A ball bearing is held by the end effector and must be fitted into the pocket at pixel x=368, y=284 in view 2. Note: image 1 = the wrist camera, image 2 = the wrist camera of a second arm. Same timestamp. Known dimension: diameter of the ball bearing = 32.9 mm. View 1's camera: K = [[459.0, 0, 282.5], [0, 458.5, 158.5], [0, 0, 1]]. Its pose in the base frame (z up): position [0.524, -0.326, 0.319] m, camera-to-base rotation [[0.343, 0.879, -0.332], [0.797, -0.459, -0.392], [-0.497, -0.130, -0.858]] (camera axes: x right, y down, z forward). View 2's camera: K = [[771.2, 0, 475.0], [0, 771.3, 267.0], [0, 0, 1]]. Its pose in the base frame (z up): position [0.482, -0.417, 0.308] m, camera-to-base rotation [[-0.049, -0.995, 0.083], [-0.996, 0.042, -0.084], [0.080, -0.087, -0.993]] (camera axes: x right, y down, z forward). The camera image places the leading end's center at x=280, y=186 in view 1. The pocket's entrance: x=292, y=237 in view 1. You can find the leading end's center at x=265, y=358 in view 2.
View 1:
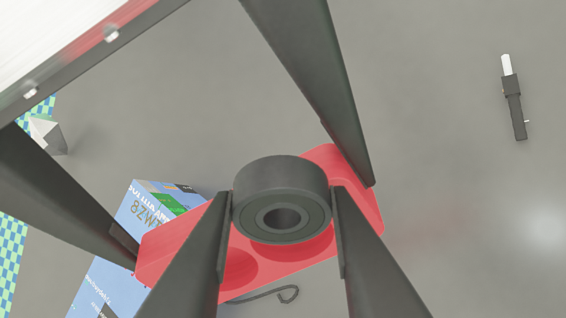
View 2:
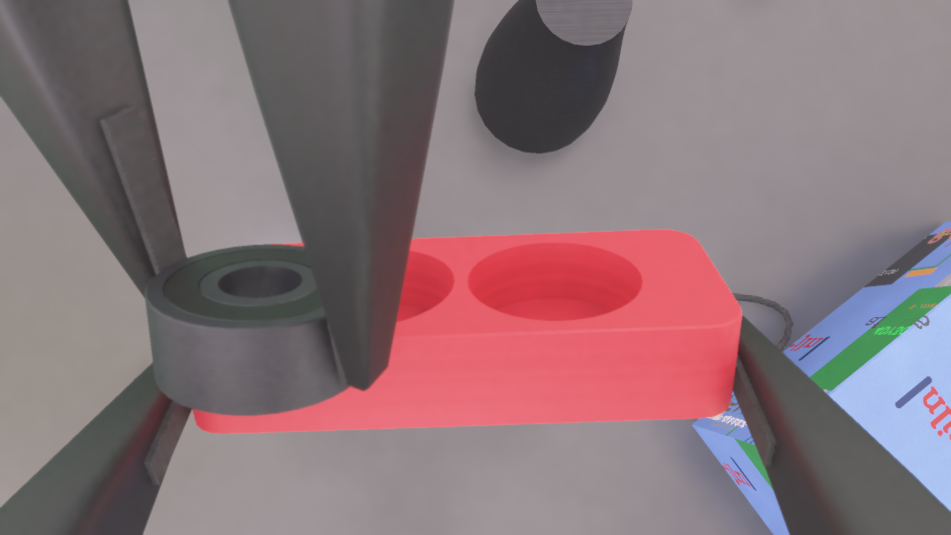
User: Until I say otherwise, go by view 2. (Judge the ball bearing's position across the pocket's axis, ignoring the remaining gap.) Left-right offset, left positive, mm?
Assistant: 19 mm
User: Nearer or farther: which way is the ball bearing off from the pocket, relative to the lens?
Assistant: Nearer
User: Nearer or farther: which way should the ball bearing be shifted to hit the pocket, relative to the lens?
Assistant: Farther
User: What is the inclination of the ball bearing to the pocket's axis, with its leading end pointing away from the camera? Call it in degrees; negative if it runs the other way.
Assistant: -2.4
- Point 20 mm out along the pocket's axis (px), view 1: x=297, y=281
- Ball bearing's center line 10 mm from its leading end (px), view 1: x=281, y=210
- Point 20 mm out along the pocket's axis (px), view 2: x=357, y=187
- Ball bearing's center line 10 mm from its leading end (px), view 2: x=262, y=301
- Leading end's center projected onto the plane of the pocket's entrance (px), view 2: x=267, y=369
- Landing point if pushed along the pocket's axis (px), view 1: x=280, y=182
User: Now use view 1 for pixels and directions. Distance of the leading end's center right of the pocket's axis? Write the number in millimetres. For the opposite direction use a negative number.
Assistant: -2
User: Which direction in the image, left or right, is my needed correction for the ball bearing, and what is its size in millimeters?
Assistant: Right, 2 mm
